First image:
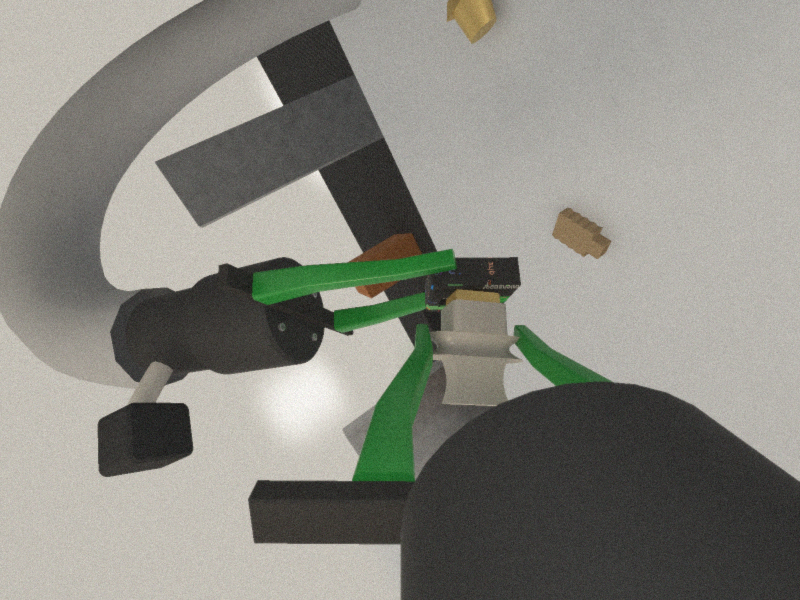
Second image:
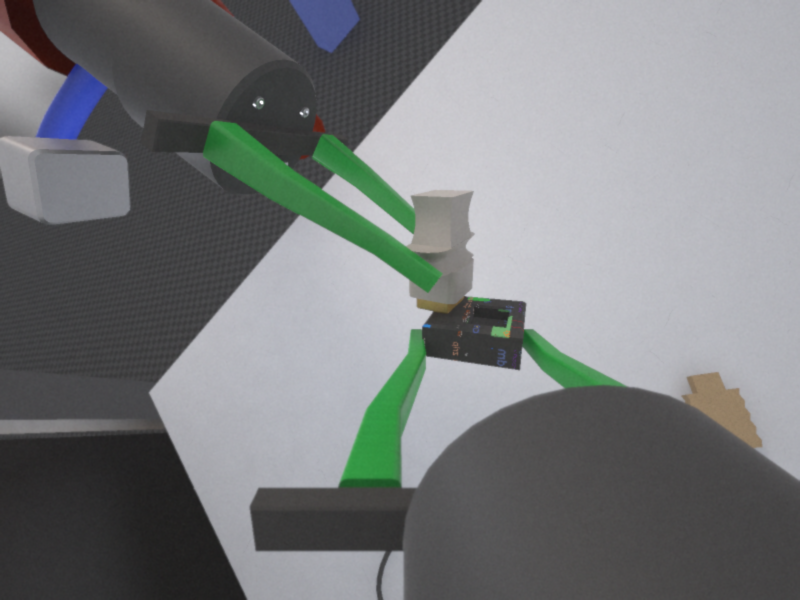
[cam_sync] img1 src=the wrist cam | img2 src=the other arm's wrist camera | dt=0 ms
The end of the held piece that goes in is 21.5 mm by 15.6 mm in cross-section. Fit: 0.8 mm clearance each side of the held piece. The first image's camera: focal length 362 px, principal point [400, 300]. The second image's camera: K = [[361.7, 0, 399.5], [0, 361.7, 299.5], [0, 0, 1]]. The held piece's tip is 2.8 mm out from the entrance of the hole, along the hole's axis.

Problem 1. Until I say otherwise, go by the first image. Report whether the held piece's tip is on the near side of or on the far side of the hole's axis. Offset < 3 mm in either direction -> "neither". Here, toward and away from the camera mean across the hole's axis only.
near side

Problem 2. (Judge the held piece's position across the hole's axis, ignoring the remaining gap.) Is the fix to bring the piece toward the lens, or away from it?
Away from the lens, 22.2 mm.

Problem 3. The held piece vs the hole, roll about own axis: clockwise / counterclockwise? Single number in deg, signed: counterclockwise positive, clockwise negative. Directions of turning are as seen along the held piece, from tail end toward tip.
-10.1

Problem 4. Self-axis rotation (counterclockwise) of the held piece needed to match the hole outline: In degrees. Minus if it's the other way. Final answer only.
+10.1

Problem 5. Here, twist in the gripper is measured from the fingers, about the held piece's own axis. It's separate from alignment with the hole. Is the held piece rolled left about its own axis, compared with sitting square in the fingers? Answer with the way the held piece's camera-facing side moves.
no

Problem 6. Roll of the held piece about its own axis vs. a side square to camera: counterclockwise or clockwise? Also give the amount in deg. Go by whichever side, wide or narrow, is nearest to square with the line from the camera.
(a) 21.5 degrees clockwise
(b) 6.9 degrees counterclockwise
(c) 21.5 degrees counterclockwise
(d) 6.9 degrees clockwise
a

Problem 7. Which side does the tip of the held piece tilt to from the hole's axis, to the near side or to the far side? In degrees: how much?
near side, 0.4 degrees

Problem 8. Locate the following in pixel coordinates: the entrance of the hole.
[460, 304]

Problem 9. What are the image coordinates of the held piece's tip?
[471, 295]

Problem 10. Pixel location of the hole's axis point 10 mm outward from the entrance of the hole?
[461, 321]

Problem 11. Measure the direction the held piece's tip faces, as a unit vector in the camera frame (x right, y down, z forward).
[0.04, -0.96, 0.29]

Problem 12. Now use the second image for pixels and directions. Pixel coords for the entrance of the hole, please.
[489, 315]

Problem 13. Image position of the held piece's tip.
[441, 303]

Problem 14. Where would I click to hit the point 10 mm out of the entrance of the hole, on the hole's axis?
[490, 294]

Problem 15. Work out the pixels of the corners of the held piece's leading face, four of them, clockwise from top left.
[417, 308], [436, 294], [463, 298], [447, 314]

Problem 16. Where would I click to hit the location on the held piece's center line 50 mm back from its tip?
[443, 196]

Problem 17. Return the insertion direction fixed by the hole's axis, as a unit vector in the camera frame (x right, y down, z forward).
[0.02, 0.94, 0.33]

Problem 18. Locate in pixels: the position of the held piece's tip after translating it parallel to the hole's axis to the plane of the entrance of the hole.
[441, 308]

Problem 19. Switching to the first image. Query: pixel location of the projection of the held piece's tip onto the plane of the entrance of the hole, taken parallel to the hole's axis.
[471, 290]

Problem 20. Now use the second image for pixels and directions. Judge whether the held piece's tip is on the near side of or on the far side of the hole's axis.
far side

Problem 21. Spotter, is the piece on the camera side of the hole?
No
